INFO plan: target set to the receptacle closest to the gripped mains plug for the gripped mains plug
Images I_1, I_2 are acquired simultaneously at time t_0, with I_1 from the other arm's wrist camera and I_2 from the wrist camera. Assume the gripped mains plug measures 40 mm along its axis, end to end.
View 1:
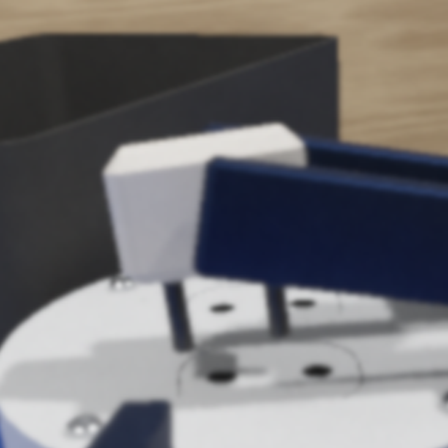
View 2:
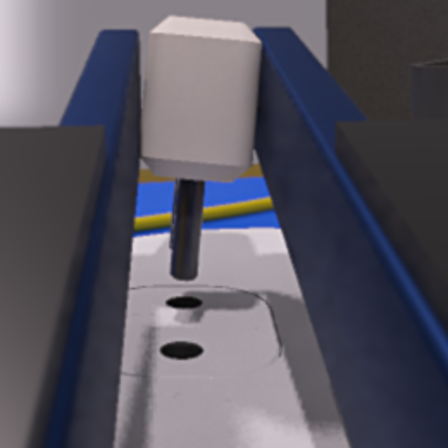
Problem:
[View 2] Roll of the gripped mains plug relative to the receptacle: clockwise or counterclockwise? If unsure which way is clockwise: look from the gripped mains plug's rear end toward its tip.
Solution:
counterclockwise

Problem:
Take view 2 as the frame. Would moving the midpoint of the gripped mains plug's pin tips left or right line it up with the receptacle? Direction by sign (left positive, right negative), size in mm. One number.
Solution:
-0.1

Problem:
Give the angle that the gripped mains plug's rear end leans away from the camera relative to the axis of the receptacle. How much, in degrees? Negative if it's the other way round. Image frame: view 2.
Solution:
4.3

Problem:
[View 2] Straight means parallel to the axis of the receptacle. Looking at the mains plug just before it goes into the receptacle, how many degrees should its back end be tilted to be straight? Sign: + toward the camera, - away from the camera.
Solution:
+4.3°

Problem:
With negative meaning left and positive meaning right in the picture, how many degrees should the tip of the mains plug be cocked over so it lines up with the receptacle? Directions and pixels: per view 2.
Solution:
5.8°

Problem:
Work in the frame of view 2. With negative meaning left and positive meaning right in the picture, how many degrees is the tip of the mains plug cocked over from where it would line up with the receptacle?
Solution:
-5.8°

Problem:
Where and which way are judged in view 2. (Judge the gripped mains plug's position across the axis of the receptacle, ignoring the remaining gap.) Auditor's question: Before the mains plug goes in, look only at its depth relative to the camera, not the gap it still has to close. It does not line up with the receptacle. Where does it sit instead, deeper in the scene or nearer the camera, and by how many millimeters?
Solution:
Deeper in the scene, 6.8 mm

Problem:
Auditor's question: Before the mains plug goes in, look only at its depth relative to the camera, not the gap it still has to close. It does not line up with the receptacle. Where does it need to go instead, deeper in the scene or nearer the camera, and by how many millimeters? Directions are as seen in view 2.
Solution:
Nearer the camera, 6.8 mm
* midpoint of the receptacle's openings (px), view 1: (269, 373)
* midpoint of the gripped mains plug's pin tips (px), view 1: (232, 343)
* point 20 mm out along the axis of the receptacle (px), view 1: (264, 280)
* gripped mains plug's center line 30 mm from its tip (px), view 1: (209, 191)
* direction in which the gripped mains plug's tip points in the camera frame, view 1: [0.13, 0.93, 0.35]
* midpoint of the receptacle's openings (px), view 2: (182, 324)
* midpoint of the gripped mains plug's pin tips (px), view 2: (181, 263)
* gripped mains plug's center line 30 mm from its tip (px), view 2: (197, 83)
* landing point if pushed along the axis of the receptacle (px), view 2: (182, 308)
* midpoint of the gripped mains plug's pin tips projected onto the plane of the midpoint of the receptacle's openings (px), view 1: (235, 376)
